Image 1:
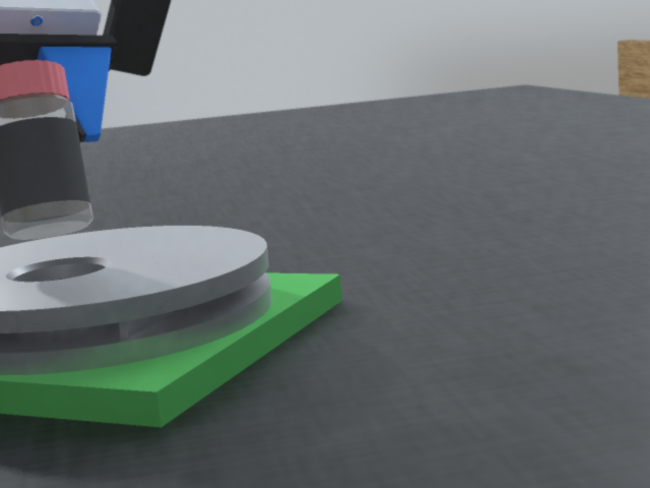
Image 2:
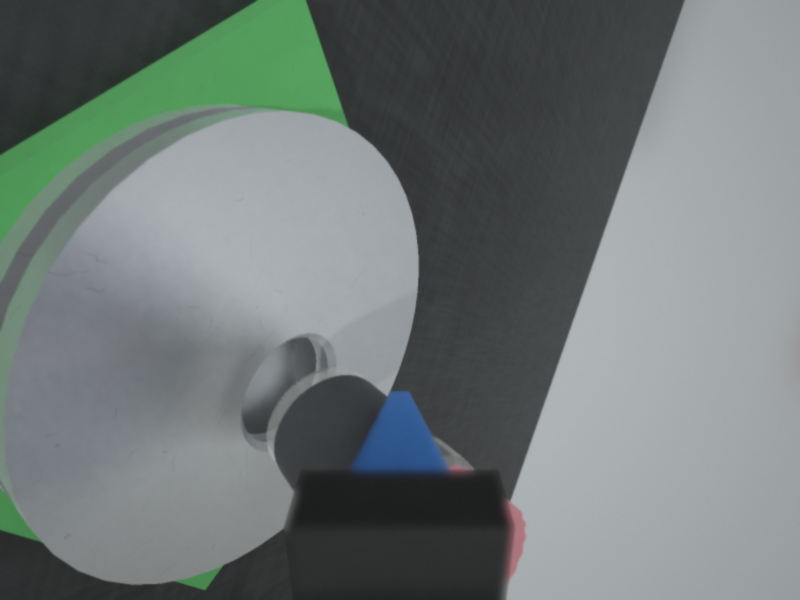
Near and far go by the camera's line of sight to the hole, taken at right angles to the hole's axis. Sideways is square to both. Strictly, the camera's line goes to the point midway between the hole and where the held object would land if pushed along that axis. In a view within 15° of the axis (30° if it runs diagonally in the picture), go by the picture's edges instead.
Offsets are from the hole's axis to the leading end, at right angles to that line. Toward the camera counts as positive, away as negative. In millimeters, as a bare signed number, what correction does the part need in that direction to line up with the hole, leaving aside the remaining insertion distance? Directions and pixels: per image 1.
2.7
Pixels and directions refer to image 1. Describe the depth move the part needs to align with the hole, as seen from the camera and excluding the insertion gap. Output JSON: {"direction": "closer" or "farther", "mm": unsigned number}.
{"direction": "closer", "mm": 2.7}
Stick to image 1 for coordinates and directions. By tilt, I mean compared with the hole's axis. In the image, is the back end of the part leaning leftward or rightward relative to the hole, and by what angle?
Leftward, 2°
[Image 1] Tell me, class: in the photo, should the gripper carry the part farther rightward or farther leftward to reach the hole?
It should carry it farther rightward.
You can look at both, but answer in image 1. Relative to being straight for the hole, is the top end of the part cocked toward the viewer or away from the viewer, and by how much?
Away from the viewer, 20°
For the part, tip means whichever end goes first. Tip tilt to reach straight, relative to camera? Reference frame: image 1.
20° away from the camera.
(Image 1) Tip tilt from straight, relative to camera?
20° toward the camera.
